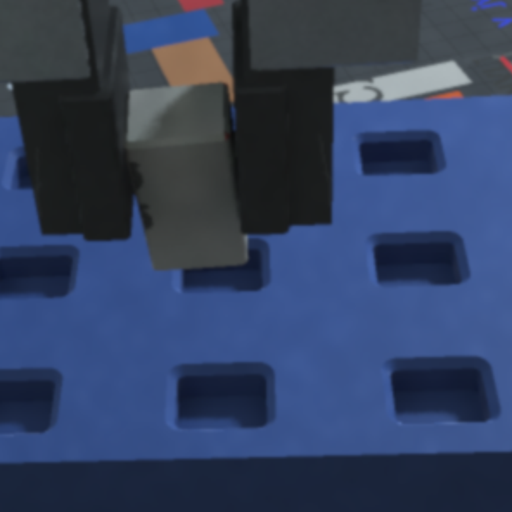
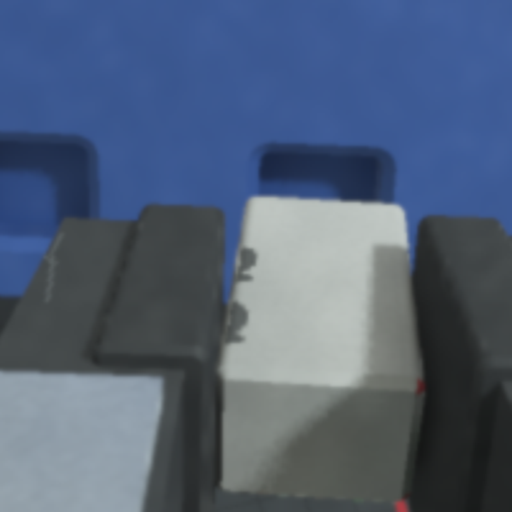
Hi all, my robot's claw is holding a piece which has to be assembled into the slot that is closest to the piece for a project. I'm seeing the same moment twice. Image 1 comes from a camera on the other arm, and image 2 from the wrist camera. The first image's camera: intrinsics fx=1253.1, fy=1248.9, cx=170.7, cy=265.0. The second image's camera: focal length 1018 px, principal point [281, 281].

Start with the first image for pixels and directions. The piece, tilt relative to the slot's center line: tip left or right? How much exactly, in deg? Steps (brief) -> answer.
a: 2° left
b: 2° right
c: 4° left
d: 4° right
Tip at [200, 241]
30 mm back along its center line: [176, 115]
If it were straight, that would be at [188, 93]
The difference has a component of 13.8 px left
At about 6.57 px/mm, that's 13.8 / 6.57 = 2.1 mm
Its rear end leans asin(2.1 / 30) = 4° that way, so its tip points right
Answer: d

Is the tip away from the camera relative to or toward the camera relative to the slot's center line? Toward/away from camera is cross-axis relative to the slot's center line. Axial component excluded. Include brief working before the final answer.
The first image: tip at [200, 241], slot at [220, 395]
The second image: tip at [321, 252], slot at [319, 205]
Let g be the gap along the axis, d the offset away from the first image's camera, and s the offset to the right in the first image
s ≈ -1.6 mm
In the first image it looks 26.1 mm out along the axis: 0.68 g + 0.73 d = 26.1
In the second image it looks 4.8 mm out along the axis: 0.29 g - 0.94 d + 0.17 s = 4.8
Solving: g = 33.2 mm, d = 4.8 mm
Answer: Away

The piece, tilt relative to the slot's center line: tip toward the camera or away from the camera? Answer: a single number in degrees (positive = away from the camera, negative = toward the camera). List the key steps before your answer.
If it were straight, the piece would be seen about 50° from end-on
It's seen about 41° from end-on
Its rear end leans 50 - 41 = 9° toward the camera, so its tip points away from the camera
Answer: 9

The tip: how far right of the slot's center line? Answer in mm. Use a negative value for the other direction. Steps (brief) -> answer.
Tip at [200, 241], slot at [220, 395]
Gap along the axis ≈ 33.3 mm
Pushed straight in, it lands at [210, 377]
Its miss has a component of 8.6 px left
Scale that way ≈ 5.4 px/mm
Offset = 8.6 / 5.4 = 1.6 mm
Answer: -1.6
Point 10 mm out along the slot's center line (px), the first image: [217, 357]
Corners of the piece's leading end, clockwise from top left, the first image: [158, 220], [242, 213], [243, 263], [157, 270]
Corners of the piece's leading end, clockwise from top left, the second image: [253, 200], [396, 208], [385, 301], [250, 293]
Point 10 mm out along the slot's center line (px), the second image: [323, 227]
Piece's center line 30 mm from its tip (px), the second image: [315, 436]
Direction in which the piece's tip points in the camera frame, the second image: [0.05, -0.50, 0.86]
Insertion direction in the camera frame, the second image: [-0.02, -0.35, 0.94]
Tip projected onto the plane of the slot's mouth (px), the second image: [307, 171]

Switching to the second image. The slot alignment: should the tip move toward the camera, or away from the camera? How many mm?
Away, 4.9 mm

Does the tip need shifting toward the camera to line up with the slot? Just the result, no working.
No
